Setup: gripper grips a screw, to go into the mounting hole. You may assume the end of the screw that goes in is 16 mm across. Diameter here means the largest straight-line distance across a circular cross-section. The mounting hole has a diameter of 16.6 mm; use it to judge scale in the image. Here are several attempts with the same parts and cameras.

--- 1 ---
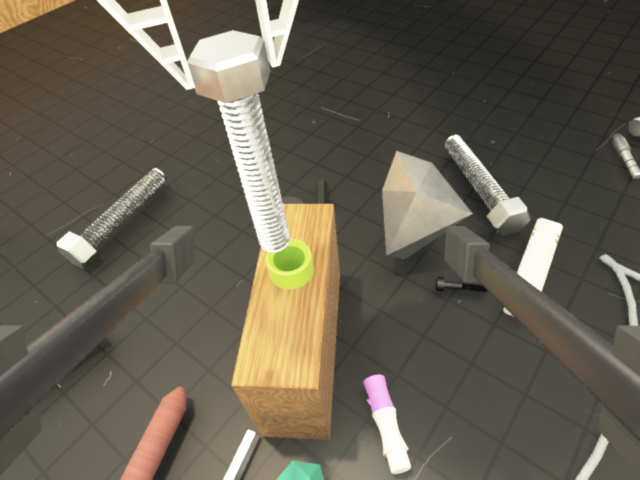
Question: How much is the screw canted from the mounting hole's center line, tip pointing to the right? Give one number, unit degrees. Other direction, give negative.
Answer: 0
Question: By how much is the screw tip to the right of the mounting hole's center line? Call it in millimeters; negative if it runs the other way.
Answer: -4.8
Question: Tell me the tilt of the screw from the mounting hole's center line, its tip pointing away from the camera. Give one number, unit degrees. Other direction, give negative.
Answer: -2
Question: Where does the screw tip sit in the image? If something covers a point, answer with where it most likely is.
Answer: x=275, y=241
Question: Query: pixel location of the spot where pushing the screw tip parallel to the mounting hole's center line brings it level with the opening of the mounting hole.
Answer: x=276, y=245

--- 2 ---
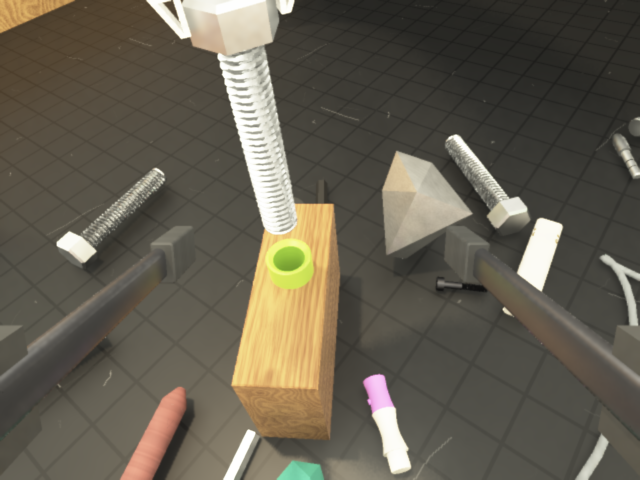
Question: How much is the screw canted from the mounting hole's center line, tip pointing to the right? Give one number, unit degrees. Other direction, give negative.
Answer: 0
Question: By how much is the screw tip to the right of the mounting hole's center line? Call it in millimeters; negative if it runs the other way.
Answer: 0.0
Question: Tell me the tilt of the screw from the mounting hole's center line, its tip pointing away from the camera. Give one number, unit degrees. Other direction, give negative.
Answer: 0
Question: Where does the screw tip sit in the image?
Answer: x=280, y=223
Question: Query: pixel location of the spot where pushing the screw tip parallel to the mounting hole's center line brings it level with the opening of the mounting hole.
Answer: x=288, y=255

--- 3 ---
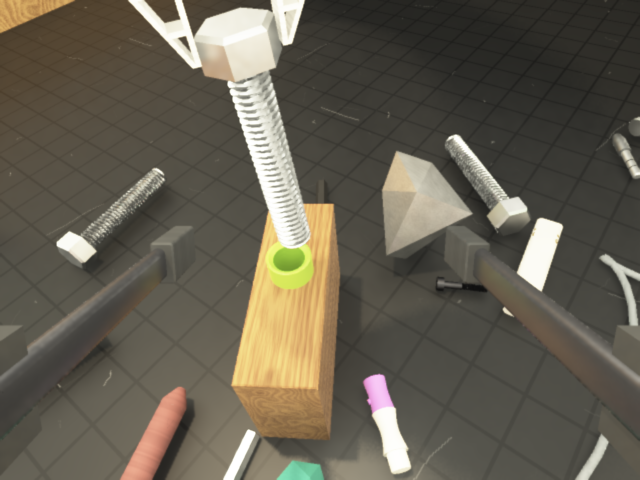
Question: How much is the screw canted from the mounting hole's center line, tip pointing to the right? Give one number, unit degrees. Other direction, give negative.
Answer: 3
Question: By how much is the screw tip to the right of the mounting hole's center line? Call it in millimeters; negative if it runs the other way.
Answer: 5.1
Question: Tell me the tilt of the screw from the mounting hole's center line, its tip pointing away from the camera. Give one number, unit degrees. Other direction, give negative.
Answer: -4
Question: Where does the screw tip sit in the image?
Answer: x=295, y=237
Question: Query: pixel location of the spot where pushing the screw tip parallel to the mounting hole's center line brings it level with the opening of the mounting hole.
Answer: x=298, y=253

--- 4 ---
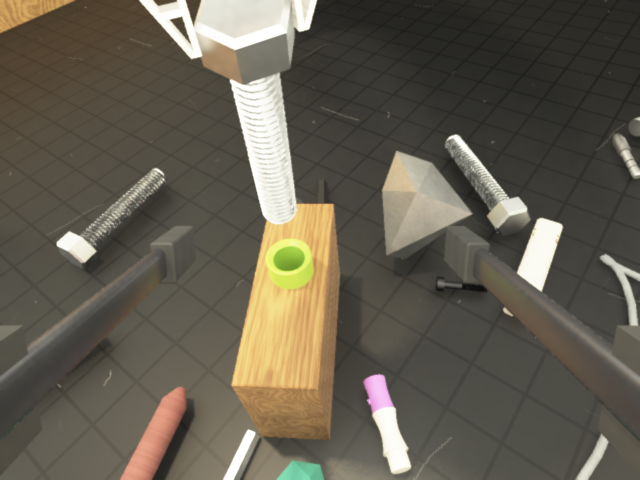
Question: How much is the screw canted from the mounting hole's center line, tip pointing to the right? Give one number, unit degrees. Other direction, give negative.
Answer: -1
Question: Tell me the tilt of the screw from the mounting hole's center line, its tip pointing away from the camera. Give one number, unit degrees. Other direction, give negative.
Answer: 13
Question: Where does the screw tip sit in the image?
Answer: x=279, y=210
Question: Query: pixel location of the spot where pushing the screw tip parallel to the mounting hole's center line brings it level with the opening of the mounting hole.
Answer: x=288, y=247

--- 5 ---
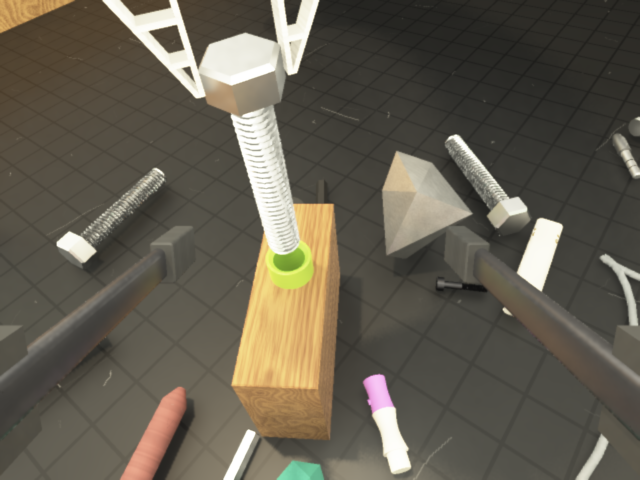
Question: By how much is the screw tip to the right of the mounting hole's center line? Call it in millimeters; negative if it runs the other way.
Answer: -0.4
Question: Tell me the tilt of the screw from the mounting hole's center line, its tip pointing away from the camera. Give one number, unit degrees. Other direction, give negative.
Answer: 4
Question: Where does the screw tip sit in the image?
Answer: x=284, y=242
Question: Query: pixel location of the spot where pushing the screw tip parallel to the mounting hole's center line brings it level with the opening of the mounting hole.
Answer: x=286, y=250

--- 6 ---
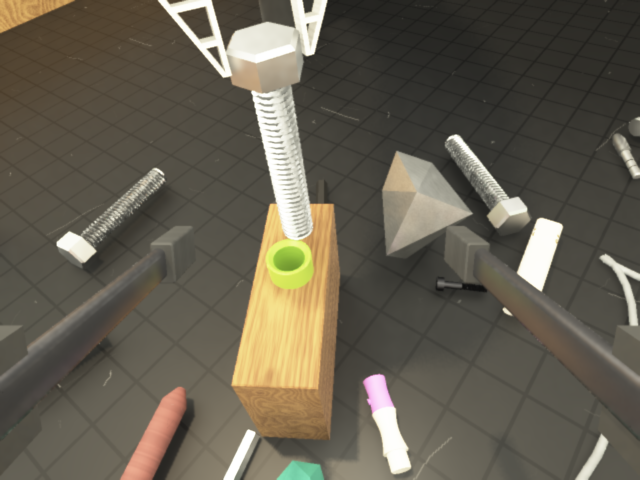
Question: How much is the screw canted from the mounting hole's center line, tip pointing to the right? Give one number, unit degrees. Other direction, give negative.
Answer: 0
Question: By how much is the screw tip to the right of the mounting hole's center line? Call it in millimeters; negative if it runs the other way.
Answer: 7.7
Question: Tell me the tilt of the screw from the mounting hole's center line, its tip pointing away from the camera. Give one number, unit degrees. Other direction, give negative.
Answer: 0
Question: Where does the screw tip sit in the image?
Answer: x=298, y=229
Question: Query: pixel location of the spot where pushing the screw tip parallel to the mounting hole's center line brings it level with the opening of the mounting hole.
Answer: x=298, y=231

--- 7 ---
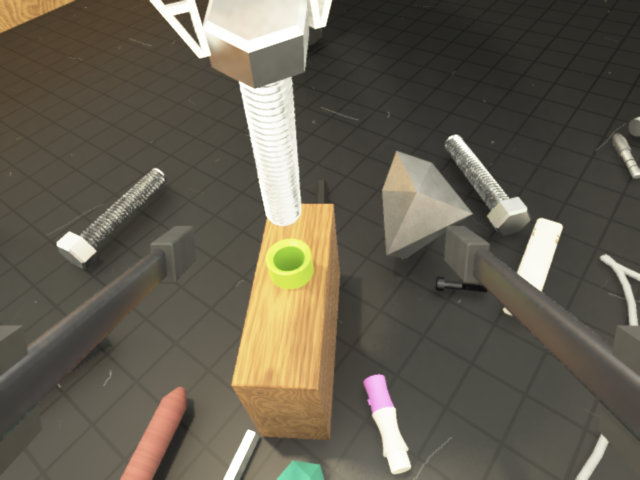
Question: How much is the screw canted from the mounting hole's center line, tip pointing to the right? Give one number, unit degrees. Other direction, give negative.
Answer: -2
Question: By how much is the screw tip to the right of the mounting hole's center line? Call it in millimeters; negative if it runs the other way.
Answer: 2.5
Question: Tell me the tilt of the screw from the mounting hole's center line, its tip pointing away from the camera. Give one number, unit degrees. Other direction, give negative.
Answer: 15
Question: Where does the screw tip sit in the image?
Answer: x=283, y=211
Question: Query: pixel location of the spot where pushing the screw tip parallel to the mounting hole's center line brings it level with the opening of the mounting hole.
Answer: x=293, y=255

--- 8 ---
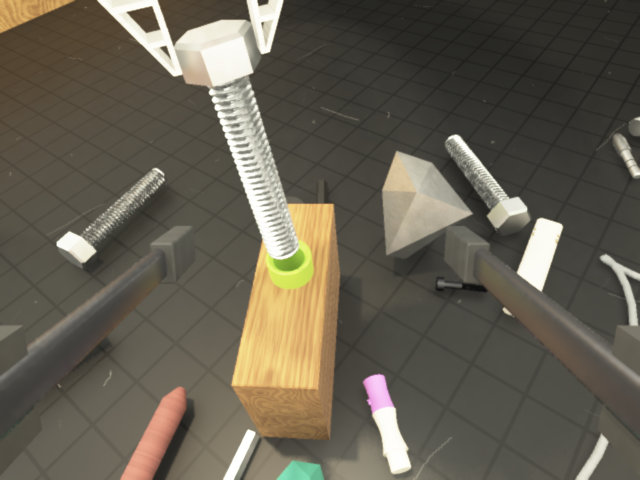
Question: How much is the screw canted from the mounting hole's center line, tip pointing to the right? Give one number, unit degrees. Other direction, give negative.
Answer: 4
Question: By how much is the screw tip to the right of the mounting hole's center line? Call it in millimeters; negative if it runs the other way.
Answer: -1.4
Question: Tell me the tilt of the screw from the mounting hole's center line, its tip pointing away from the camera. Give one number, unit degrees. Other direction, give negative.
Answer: -9
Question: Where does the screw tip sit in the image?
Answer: x=283, y=248
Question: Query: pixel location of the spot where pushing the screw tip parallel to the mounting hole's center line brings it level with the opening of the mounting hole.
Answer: x=286, y=260
